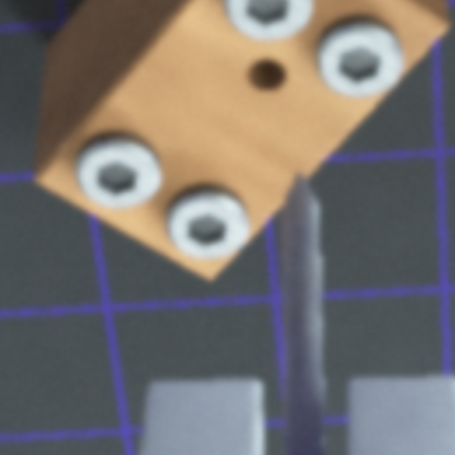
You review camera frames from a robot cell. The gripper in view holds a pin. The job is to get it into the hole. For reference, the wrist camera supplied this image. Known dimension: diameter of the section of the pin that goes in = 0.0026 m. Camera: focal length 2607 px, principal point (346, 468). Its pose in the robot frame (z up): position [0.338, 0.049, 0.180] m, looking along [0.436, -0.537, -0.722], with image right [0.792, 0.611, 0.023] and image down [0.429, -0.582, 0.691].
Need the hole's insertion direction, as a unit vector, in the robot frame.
[0.00, 0.00, -1.00]
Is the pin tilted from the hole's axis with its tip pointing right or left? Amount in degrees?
0°
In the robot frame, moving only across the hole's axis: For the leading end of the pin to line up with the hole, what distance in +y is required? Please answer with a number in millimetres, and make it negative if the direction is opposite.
-1
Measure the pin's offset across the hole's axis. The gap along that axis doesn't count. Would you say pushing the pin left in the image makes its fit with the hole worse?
No
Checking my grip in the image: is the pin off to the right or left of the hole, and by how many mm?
Right, 2 mm
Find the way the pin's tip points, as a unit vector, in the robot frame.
[0.00, 0.00, -1.00]
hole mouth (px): (267, 75)
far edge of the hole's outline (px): (267, 91)
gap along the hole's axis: 12 mm
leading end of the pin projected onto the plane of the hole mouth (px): (297, 78)
